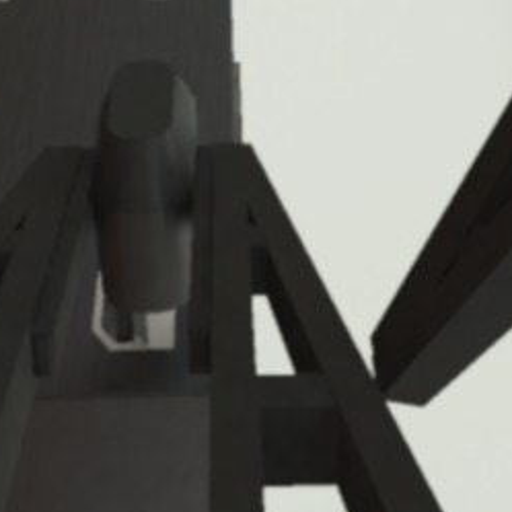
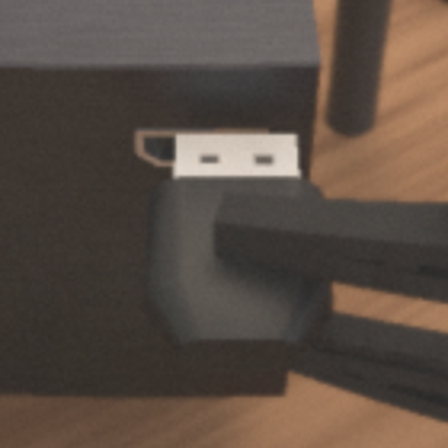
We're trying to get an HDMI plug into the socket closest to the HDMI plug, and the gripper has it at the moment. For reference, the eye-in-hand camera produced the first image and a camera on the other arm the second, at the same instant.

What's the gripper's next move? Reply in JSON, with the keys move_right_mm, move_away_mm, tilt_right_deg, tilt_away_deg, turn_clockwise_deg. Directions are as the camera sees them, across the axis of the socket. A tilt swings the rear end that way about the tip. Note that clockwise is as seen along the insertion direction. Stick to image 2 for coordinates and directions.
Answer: {"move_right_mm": -4.0, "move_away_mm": 4.2, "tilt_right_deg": 1, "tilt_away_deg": 0, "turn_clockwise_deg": 0}
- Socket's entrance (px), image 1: (124, 290)
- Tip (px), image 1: (156, 297)
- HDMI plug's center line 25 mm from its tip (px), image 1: (144, 133)
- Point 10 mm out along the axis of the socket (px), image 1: (118, 233)
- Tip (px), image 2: (235, 145)
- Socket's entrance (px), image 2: (202, 148)
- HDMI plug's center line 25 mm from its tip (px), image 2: (238, 318)
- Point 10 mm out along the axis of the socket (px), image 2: (203, 210)
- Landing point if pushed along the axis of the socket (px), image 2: (234, 124)
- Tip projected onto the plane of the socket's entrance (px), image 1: (158, 317)
